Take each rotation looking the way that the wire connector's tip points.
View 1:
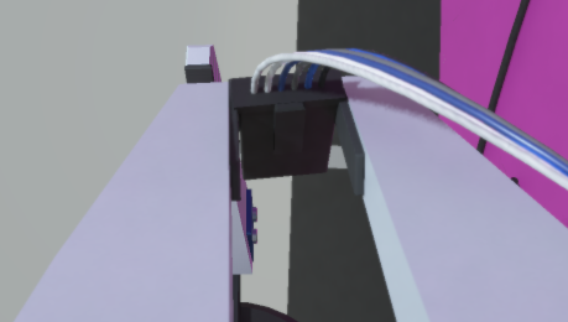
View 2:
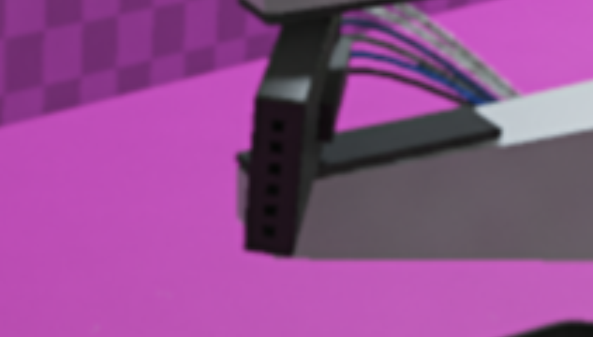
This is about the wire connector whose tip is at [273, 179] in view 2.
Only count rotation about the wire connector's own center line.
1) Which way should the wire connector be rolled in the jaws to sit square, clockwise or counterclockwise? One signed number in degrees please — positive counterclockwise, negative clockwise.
-3
